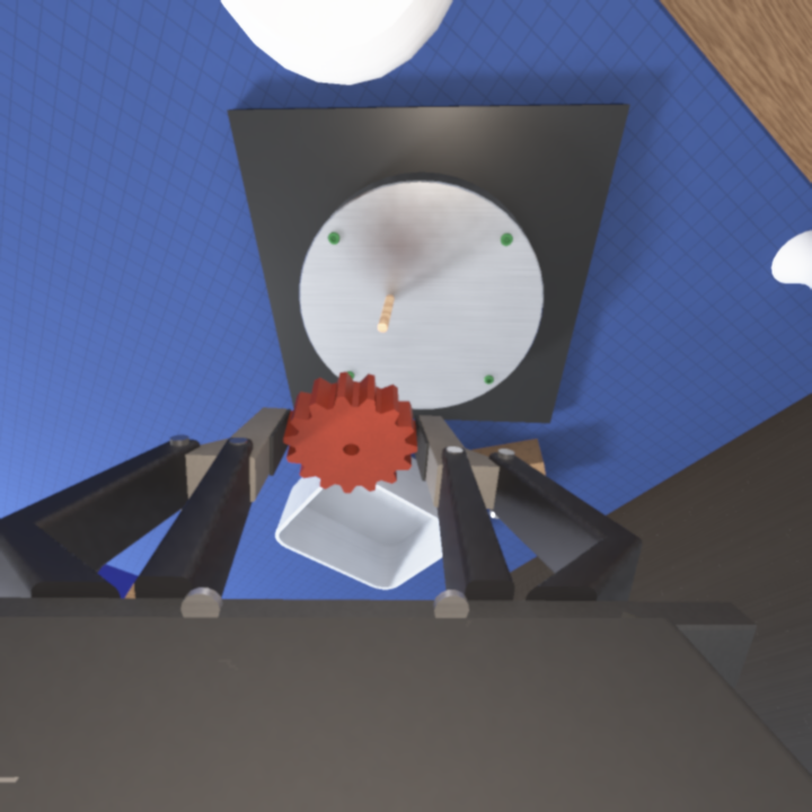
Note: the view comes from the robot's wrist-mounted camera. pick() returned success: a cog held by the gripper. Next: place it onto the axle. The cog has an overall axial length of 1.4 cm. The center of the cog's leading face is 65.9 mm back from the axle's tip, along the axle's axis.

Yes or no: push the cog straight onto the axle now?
No. Swing the cog's rear end 6.8° left, pivoting on its leading end. Move the cog 2 mm right and 7 mm to the near side. Then push it straight on.

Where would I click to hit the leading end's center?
(353, 423)

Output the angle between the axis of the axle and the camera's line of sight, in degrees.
28.4°

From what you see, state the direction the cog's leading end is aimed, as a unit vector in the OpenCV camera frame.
[-0.05, -0.62, 0.78]

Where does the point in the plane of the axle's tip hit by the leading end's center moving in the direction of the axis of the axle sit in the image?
(375, 338)

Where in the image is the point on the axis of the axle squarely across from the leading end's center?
(361, 411)

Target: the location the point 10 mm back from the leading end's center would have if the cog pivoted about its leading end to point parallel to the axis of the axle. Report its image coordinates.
(348, 440)
